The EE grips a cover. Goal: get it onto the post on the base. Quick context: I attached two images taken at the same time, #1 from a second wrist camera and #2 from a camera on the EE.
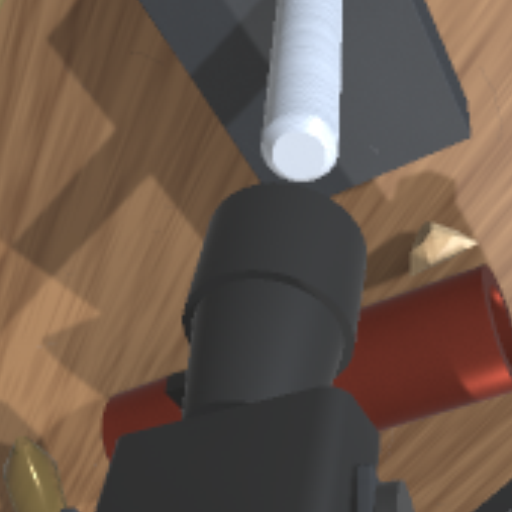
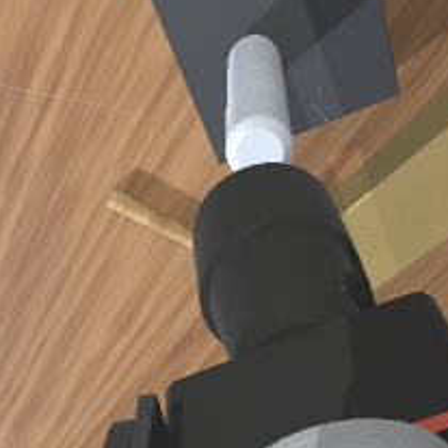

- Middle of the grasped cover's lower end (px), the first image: [287, 248]
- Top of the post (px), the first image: [299, 155]
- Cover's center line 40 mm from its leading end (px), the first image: [240, 461]
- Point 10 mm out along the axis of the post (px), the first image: [296, 192]
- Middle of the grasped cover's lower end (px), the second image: [265, 234]
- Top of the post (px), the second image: [259, 154]
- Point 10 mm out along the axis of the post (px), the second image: [261, 177]
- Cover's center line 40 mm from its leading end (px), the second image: [308, 392]
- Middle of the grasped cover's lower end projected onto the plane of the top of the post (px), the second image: [261, 165]
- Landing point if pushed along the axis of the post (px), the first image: [295, 144]
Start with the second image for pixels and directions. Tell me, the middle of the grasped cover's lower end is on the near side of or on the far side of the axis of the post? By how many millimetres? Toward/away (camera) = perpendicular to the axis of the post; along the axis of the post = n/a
Far side, 2.1 mm
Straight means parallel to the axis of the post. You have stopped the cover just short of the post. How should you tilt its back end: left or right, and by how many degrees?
Left, 6.0°
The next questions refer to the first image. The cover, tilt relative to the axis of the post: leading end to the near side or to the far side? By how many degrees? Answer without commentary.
Near side, 2.3°
